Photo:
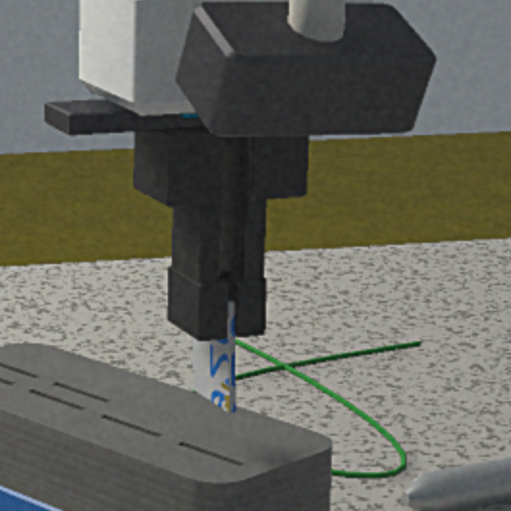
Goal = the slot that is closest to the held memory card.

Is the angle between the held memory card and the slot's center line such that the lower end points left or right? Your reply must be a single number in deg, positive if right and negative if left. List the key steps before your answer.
Lower end at (214, 401)
10 mm back along its center line: (213, 367)
If it were straight, that would be at (215, 367)
The difference has a component of 1.3 px left
At about 3.54 px/mm, that's 1.3 / 3.54 = 0.4 mm
Its upper end leans asin(0.4 / 10) = 2° that way, so its lower end points right
Final answer: 2
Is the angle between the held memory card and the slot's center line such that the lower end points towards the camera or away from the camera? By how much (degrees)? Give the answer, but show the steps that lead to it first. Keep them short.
Lower end at (214, 401)
10 mm back along its center line: (213, 367)
If it were straight, that would be at (215, 367)
The difference has a component of 0.2 px away from the camera
At about 1.09 px/mm, that's 0.2 / 1.09 = 0.2 mm
Its upper end leans asin(0.2 / 10) = 1° that way, so its lower end points towards the camera
Final answer: towards, 1°
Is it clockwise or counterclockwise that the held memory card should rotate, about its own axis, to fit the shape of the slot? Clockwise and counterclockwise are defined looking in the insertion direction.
counterclockwise
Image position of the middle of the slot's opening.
(210, 453)
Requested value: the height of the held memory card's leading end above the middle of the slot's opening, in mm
15.3 mm
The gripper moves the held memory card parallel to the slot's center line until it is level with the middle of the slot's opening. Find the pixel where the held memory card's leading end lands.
(213, 452)
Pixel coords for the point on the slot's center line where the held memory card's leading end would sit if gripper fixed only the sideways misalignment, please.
(211, 402)
